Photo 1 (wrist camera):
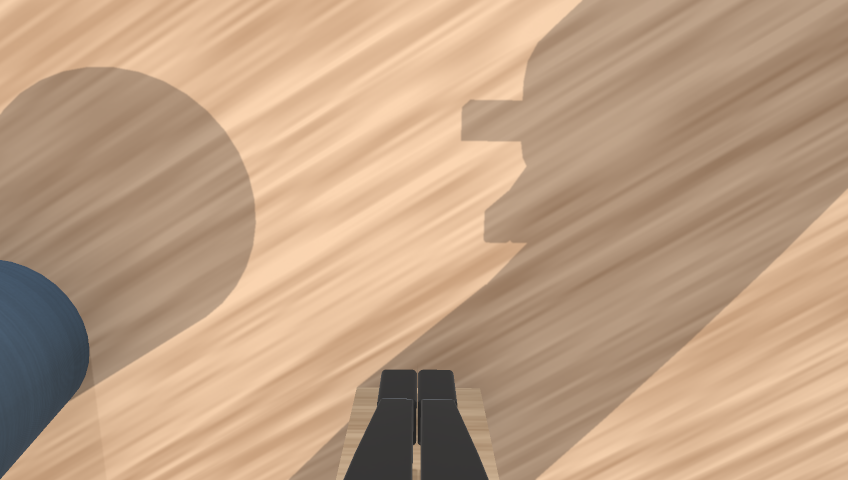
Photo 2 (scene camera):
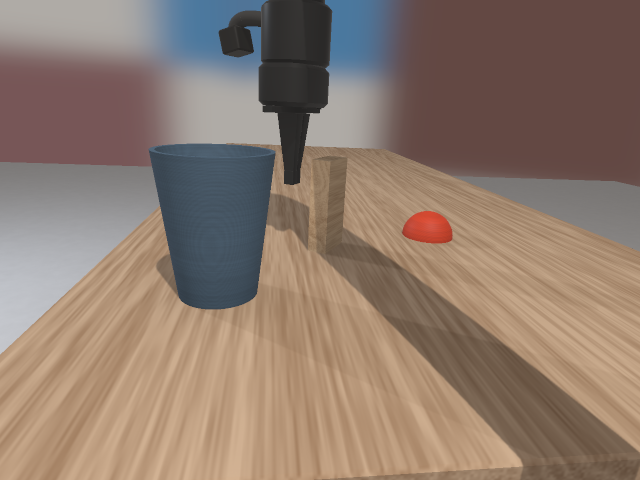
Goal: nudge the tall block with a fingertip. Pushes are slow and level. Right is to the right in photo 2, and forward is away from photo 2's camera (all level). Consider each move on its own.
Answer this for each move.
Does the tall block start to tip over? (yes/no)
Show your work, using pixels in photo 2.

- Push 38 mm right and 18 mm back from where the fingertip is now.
Center of mass: (327, 203)
Path: (292, 183) to (327, 188)
The push is 63 mm up, and the edge of the base is 10 mm past the center of mass.
Tipping takes table friction over about 0.2, and most tables have more.
Answer: yes

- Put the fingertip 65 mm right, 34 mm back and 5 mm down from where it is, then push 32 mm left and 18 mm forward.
Center of mass: (327, 203)
Path: (355, 197) to (323, 192)
The push is 58 mm up, and the edge of the base is 12 mm past the center of mass.
Tipping takes table friction over about 0.2, and most tables have more.
Answer: yes
